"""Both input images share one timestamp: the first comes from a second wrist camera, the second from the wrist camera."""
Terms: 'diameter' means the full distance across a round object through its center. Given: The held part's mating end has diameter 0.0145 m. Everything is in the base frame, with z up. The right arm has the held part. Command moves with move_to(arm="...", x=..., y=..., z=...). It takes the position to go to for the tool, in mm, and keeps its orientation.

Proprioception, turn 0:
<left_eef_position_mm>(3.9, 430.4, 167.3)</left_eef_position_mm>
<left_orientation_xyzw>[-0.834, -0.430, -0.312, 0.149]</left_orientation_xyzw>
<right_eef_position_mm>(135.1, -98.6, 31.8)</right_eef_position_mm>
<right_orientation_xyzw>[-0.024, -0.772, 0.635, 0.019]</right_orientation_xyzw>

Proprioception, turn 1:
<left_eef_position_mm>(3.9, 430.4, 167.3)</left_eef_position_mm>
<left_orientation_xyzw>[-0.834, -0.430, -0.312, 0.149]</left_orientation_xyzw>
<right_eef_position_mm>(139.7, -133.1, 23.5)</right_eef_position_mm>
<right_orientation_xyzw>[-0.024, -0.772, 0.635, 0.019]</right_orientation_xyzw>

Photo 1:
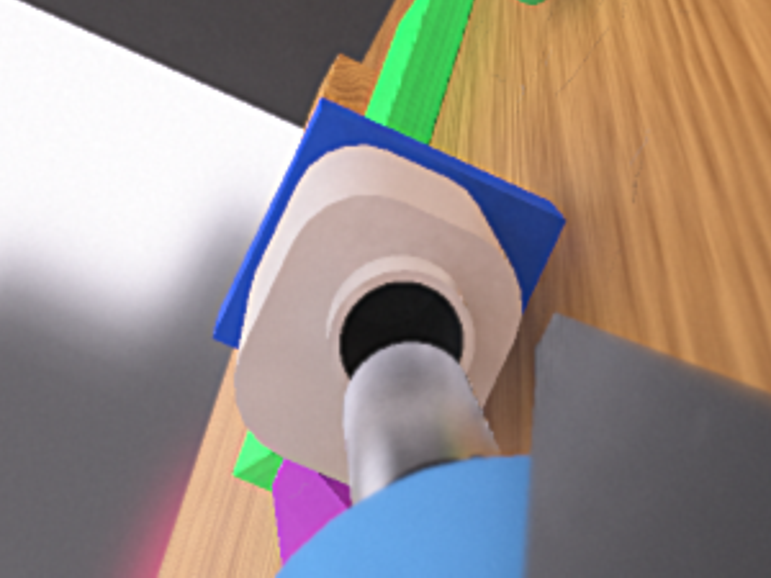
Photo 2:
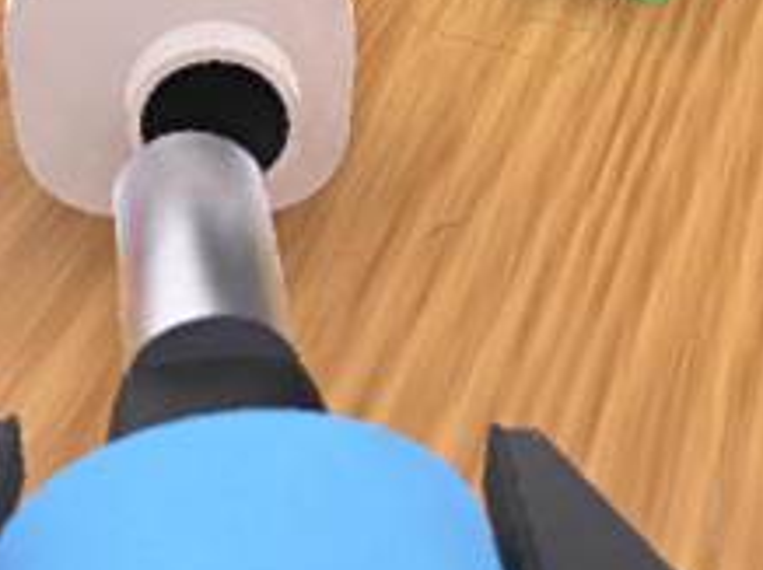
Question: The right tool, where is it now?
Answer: (139.7, -133.1, 23.5)
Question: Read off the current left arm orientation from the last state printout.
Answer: [-0.834, -0.430, -0.312, 0.149]
